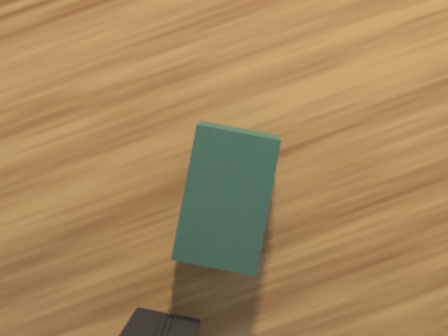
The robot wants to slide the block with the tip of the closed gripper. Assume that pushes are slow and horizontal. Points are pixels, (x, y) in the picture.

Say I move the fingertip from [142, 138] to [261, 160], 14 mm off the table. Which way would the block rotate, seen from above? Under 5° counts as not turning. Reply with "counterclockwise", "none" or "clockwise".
clockwise
